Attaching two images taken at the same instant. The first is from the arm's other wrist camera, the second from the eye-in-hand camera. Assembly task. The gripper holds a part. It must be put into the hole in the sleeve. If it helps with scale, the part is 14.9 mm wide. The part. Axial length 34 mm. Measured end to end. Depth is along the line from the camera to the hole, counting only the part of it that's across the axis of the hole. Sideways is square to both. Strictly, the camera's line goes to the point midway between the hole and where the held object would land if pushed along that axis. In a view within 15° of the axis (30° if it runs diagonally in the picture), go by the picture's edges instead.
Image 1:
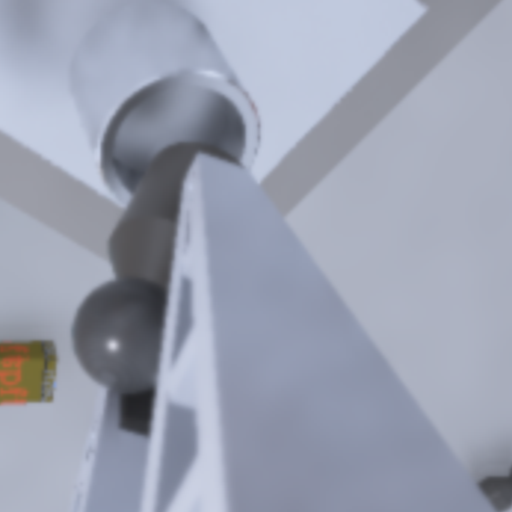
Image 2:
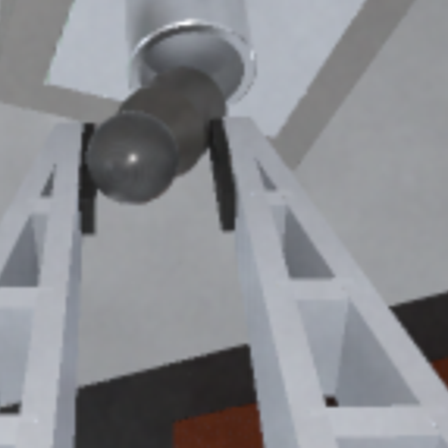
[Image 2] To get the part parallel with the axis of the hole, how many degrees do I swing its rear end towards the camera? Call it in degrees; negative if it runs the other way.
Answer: -30
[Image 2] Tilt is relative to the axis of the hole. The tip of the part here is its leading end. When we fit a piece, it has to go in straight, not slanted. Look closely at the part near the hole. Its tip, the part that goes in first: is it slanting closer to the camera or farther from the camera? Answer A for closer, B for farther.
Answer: B
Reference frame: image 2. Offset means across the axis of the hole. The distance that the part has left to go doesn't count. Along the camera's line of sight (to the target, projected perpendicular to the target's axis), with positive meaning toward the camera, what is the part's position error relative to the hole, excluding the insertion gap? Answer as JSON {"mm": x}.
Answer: {"mm": -2.1}
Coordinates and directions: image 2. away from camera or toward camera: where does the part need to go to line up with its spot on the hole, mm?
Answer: toward camera, 2.1 mm
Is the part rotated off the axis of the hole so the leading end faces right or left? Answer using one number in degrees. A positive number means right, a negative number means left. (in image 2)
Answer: 17
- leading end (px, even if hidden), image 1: [203, 185]
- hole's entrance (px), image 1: [180, 147]
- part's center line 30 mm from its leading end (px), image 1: [120, 353]
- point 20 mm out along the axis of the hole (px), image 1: [221, 233]
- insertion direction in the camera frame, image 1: [-0.21, -0.62, 0.76]
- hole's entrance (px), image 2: [191, 74]
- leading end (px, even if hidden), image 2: [185, 109]
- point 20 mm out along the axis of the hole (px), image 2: [199, 158]
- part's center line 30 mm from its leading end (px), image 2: [126, 164]
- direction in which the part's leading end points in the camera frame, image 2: [0.35, -0.32, 0.88]
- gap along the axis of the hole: 0.63 cm
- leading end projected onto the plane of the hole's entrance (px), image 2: [182, 84]
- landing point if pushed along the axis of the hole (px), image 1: [191, 160]
